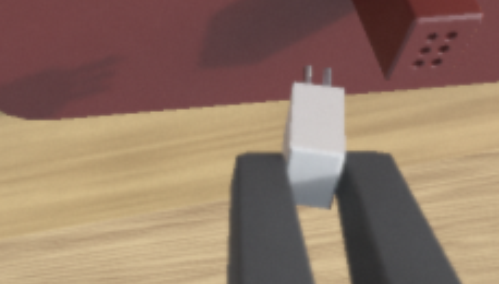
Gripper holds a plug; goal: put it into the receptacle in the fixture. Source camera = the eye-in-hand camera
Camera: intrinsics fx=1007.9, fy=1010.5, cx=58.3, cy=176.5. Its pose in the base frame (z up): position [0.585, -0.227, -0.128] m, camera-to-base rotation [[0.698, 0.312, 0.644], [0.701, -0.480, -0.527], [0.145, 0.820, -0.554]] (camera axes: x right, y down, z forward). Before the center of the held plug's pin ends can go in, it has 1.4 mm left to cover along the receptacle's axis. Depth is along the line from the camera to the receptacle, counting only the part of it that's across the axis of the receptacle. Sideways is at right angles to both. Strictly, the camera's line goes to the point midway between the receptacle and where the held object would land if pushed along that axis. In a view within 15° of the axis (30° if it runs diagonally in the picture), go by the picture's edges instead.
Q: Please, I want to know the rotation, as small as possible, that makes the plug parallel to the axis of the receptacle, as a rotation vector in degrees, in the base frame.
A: [-4, 25, 0]

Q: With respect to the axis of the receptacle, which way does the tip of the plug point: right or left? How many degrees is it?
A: 11 degrees right

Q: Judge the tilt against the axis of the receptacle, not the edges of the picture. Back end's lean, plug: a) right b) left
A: b

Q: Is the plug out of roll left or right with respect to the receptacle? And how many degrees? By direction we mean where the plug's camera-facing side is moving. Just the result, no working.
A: 3 degrees left

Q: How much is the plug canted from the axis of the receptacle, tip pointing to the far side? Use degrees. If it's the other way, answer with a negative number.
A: 23

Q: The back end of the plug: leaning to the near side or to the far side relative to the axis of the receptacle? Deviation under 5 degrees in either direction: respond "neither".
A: near side

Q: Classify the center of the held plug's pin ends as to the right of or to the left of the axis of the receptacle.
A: left

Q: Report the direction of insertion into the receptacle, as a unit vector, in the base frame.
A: [0.00, 0.00, -1.00]

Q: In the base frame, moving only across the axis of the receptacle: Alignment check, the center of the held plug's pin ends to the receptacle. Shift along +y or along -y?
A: +y

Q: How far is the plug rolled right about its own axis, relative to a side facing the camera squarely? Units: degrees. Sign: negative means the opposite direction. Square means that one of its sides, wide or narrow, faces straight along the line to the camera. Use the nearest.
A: 8

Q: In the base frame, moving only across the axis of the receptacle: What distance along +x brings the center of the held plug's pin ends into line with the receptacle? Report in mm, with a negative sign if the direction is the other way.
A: 9
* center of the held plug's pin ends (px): (313, 85)
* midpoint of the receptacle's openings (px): (434, 50)
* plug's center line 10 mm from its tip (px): (312, 133)
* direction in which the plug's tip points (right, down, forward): [0.21, -0.64, 0.74]
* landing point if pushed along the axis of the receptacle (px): (310, 77)
